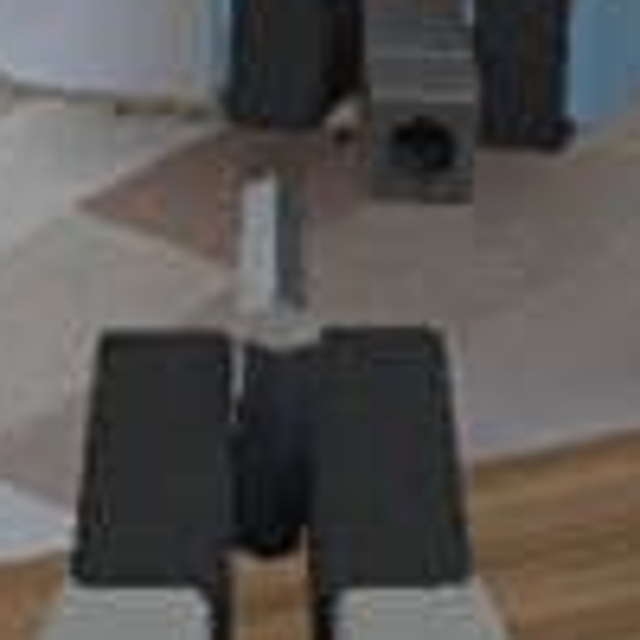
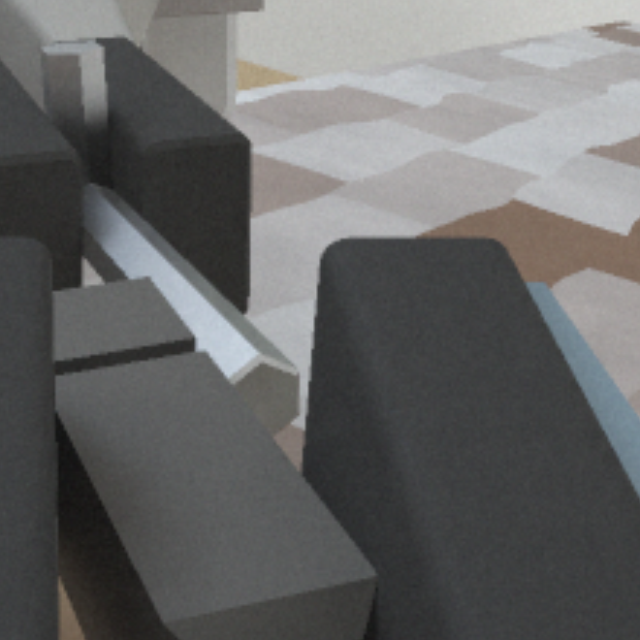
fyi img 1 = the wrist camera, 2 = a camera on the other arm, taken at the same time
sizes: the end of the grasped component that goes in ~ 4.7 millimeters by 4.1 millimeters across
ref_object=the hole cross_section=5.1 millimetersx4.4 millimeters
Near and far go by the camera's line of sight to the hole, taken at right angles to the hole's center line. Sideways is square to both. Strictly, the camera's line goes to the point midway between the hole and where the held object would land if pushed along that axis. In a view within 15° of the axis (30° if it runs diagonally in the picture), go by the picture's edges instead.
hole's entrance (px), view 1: [421, 151]
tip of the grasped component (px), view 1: [273, 204]
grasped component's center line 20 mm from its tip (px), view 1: [271, 371]
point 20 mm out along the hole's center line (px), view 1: [438, 290]
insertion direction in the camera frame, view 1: [0.00, -0.53, 0.85]
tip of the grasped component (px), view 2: [264, 401]
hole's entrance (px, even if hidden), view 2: [76, 362]
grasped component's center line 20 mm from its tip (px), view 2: [140, 266]
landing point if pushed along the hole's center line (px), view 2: [266, 404]
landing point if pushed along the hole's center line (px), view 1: [273, 201]
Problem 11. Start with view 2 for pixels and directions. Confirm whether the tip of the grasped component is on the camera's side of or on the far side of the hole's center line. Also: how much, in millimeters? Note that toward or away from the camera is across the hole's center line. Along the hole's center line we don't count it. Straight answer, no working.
8.1 mm to the far side
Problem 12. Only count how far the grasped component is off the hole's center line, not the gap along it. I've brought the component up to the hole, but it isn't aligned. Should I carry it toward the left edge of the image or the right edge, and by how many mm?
The left edge, 6.3 mm
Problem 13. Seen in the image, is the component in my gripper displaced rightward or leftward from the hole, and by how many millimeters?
Rightward, 6.3 mm
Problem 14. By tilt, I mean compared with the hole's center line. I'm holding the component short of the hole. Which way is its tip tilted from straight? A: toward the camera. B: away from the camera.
A
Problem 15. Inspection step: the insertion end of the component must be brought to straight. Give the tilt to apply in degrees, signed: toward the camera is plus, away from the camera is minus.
-4.3°
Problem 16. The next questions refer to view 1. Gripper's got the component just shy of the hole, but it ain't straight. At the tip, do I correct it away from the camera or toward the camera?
Away
